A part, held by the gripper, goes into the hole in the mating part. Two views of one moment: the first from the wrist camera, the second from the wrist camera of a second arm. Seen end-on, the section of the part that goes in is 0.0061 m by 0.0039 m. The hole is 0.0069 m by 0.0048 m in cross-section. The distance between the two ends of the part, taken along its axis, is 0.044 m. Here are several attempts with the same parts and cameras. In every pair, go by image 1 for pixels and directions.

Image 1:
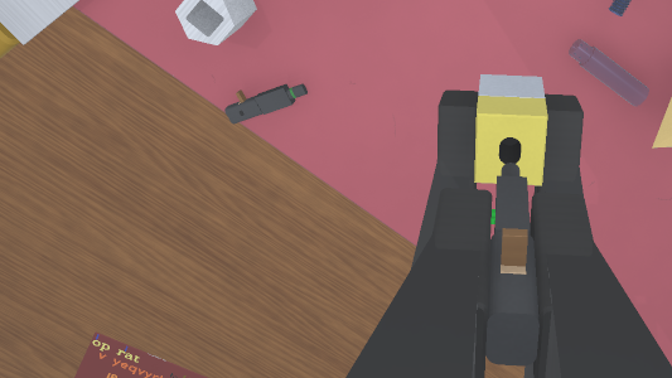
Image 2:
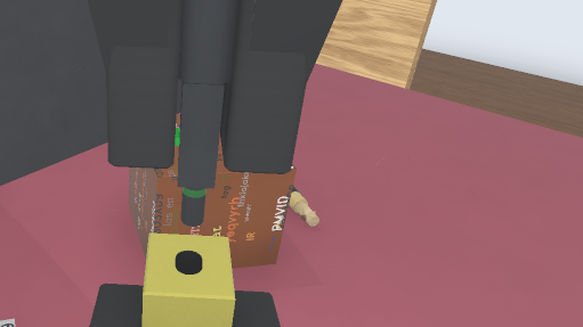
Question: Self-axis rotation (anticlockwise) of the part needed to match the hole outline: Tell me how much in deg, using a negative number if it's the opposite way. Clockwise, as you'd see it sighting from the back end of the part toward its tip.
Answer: 0.0

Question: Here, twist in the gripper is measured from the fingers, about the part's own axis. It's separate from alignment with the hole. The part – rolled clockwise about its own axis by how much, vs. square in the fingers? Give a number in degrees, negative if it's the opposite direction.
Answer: 0.0

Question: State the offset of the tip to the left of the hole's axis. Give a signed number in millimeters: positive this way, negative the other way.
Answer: 0

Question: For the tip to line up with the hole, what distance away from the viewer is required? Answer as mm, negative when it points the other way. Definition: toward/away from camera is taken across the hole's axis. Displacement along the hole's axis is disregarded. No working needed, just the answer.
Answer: 0

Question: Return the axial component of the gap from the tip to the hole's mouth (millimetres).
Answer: 10

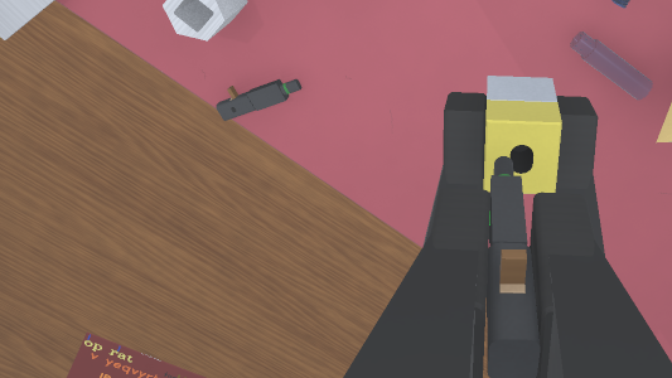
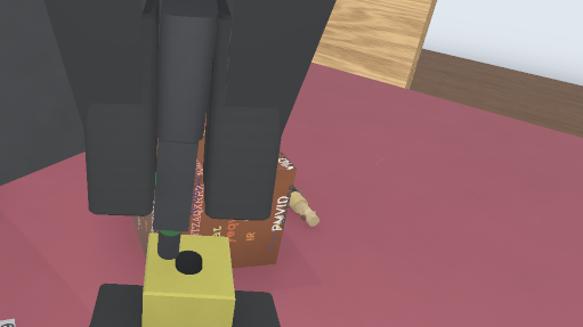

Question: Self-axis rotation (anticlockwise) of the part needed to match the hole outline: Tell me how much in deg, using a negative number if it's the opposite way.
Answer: 0.0

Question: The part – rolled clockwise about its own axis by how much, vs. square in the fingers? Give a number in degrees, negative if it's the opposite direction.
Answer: +0.2

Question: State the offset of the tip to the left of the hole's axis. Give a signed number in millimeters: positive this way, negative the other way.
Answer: +4

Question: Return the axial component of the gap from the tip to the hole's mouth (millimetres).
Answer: 3

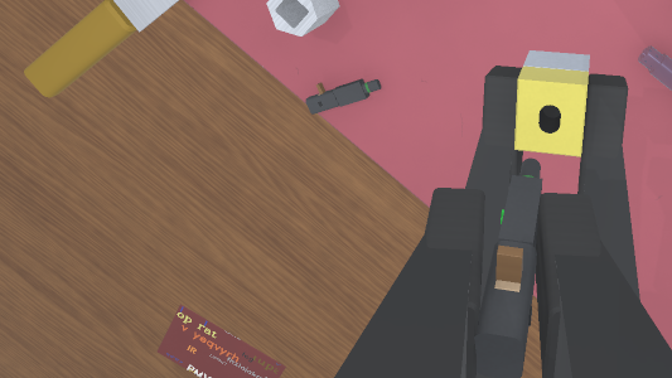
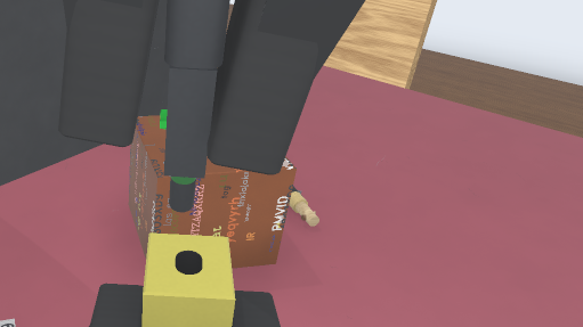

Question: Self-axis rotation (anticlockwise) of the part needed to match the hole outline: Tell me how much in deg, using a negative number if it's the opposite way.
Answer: +0.6

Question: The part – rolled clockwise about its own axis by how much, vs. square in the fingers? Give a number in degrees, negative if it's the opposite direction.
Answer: -1.2

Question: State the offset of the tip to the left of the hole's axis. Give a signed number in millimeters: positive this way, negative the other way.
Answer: +1

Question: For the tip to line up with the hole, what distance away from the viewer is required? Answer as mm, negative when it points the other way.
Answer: -5

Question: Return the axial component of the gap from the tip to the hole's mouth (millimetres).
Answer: 16
